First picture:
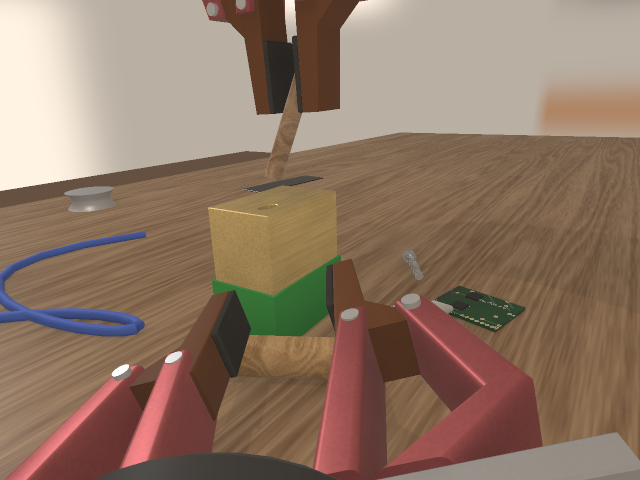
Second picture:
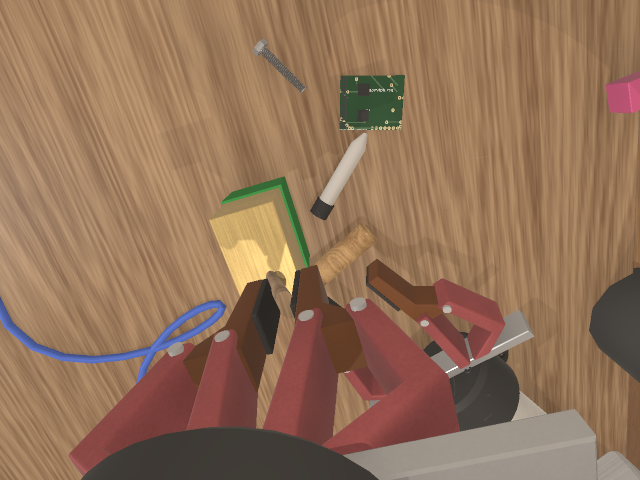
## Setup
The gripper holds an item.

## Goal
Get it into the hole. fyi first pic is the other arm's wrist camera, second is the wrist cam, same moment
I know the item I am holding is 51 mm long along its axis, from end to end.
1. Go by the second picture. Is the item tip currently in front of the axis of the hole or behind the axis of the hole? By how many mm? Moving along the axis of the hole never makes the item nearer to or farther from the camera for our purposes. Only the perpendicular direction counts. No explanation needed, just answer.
4.6 mm in front

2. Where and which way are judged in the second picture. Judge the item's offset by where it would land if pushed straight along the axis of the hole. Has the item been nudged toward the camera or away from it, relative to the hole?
Toward it

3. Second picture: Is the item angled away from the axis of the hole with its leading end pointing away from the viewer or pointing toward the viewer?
away

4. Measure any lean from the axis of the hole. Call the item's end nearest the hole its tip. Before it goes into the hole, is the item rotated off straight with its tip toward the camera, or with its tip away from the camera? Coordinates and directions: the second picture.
It's rotated with its tip away from the camera.
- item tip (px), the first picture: (273, 177)
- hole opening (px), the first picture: (267, 206)
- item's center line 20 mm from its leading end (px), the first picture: (287, 130)
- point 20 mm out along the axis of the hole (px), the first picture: (264, 158)
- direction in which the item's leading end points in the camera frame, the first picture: [-0.31, 0.91, 0.27]
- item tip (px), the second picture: (272, 280)
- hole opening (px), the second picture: (279, 280)
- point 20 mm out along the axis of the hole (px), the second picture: (275, 299)
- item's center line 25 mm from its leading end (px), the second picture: (278, 290)
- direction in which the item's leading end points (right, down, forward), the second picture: [-0.21, -0.05, 0.98]
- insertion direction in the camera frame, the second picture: [-0.01, -0.33, 0.95]
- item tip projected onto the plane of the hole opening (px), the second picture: (275, 270)
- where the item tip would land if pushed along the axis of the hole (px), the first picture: (275, 203)
